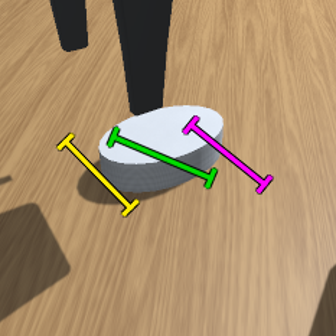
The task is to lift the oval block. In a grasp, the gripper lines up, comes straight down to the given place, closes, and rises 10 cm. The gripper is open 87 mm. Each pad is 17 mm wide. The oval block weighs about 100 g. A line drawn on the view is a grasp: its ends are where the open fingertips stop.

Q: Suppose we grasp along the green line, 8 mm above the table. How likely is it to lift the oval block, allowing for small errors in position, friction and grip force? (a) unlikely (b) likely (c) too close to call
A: b
